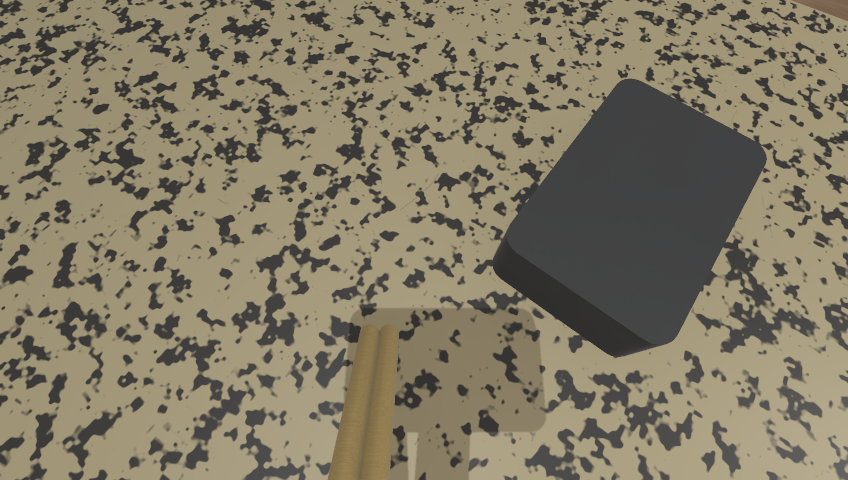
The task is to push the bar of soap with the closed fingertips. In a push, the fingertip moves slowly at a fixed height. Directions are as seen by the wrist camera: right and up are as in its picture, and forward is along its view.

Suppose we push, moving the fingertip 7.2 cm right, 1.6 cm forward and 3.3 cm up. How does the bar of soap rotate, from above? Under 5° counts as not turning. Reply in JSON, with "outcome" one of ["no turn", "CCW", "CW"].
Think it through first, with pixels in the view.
The push goes from (380, 334) to (609, 220).
In the view, it goes mostly right.
The center of mass is at (624, 210).
The push's line passes through the center of mass.
Pushing right, through the center of mass, slides it with almost no turn.
Answer: {"outcome": "no turn"}
